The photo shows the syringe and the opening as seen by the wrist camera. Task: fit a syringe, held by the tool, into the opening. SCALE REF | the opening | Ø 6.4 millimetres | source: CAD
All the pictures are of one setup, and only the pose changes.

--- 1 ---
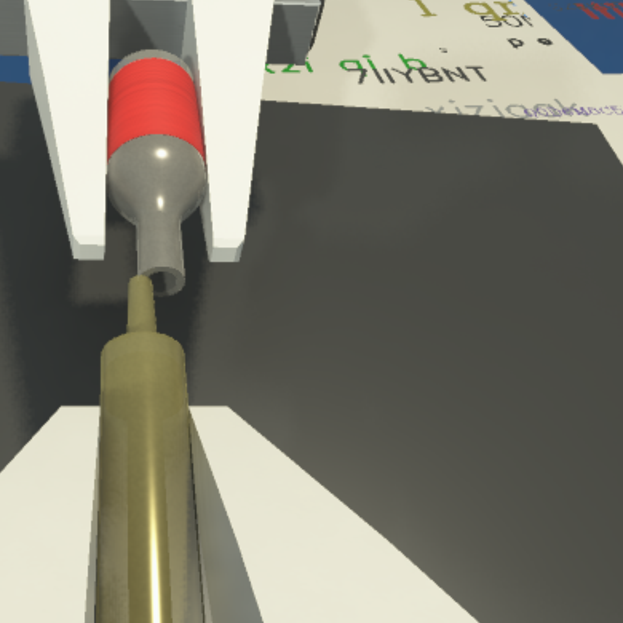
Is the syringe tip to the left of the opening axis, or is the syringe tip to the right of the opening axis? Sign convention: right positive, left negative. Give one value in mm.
-4
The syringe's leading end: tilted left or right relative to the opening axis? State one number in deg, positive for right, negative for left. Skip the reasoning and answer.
0
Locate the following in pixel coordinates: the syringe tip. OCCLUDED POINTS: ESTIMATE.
(140, 282)
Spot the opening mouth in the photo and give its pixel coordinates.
(161, 282)

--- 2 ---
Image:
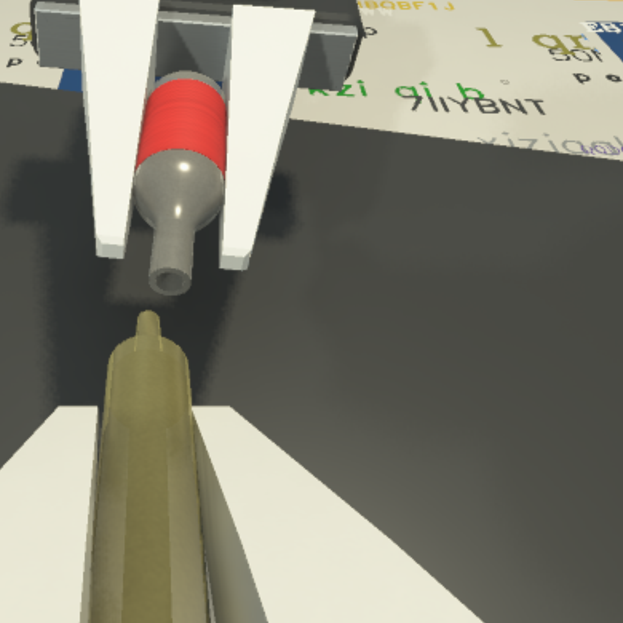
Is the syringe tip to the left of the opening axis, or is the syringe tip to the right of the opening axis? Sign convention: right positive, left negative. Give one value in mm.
-4
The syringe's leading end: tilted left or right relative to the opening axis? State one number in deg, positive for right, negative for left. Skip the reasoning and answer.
-4
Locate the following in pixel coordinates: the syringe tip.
(148, 320)
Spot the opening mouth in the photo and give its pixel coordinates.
(169, 282)

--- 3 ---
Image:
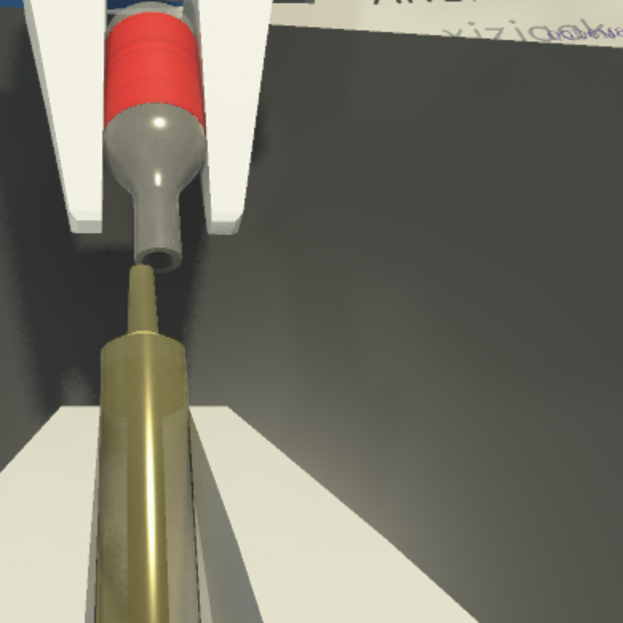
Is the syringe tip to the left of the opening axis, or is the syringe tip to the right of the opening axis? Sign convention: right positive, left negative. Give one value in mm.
-3
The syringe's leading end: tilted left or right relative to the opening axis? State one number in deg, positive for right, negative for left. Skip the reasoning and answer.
0
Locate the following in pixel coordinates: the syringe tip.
(141, 271)
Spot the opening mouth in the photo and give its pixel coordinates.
(158, 260)

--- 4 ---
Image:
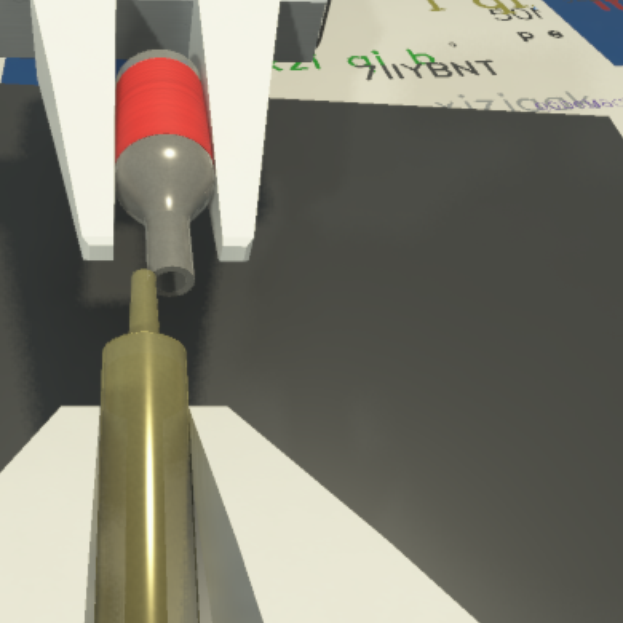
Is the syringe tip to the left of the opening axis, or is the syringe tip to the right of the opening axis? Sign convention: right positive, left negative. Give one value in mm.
-5
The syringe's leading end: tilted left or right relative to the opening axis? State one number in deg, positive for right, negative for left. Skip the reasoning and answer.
1
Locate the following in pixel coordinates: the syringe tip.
(143, 276)
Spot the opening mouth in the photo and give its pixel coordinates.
(171, 281)

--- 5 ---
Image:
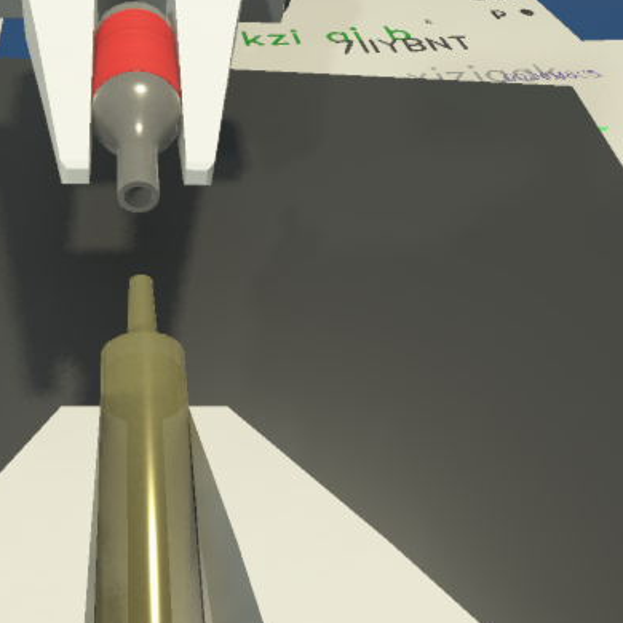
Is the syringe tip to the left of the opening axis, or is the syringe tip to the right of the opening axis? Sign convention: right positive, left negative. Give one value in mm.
0
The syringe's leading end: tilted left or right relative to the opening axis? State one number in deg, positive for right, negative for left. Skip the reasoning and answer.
0
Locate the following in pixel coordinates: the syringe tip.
(140, 282)
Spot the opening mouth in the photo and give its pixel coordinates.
(138, 197)

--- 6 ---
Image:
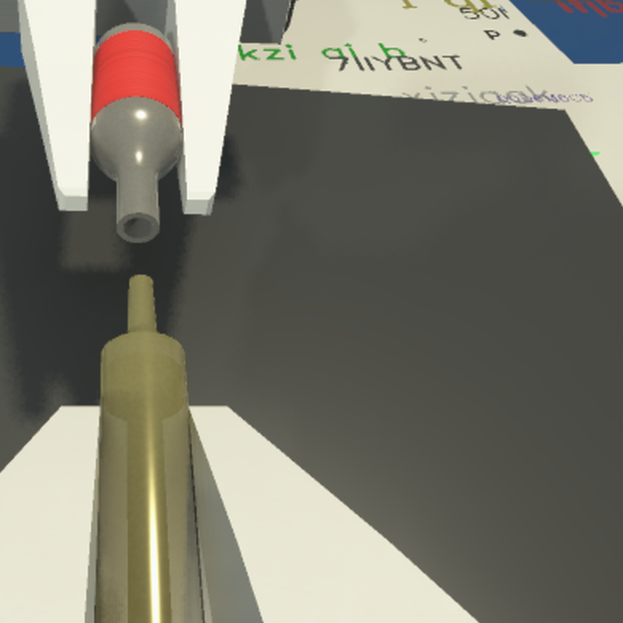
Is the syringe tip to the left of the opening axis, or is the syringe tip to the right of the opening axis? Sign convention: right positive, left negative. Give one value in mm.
0
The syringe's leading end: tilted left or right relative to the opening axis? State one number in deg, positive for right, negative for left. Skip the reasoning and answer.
0
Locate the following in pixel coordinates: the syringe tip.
(140, 282)
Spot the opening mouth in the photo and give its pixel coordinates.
(138, 228)

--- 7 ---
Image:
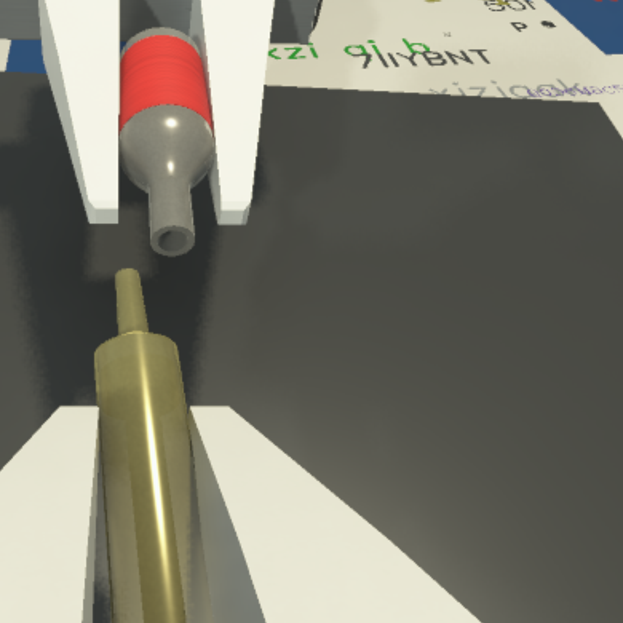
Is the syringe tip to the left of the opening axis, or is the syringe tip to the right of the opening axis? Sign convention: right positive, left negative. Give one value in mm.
-9
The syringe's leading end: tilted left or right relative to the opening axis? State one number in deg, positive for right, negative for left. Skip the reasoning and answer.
-4
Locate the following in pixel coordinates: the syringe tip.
(127, 275)
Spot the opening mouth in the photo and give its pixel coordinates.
(172, 241)

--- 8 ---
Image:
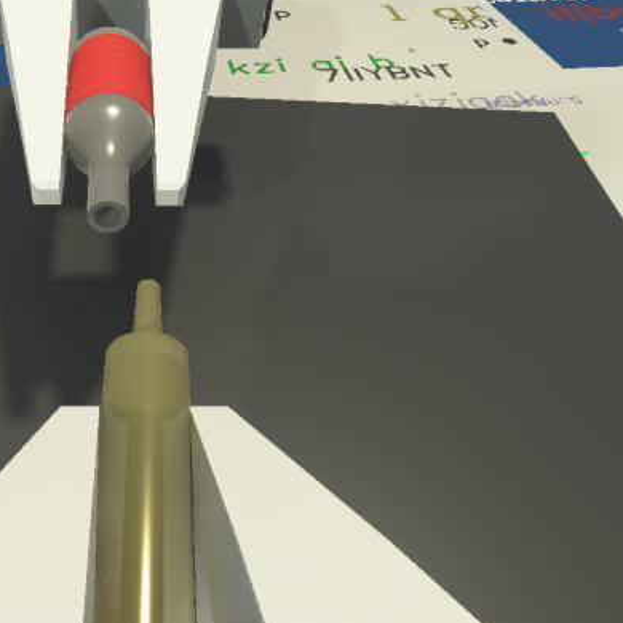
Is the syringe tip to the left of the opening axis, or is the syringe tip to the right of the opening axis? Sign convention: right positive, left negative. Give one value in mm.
8
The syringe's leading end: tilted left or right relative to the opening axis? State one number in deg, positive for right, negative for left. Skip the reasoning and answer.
3
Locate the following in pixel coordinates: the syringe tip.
(148, 287)
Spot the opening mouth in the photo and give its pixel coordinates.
(107, 217)
